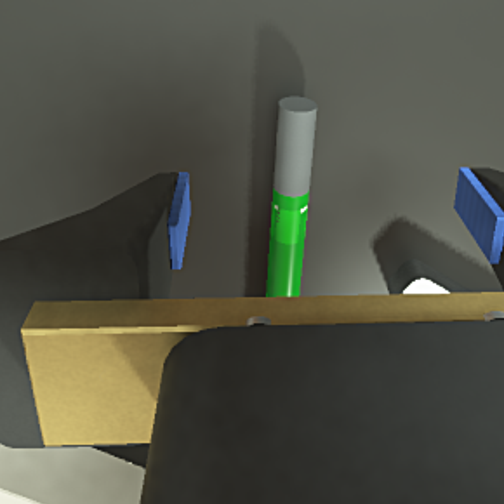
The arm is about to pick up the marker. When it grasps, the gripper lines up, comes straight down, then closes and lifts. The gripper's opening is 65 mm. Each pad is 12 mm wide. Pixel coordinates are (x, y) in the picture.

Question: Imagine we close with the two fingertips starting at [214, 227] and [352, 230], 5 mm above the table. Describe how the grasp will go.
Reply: It's held firmly, and lifts cleanly.
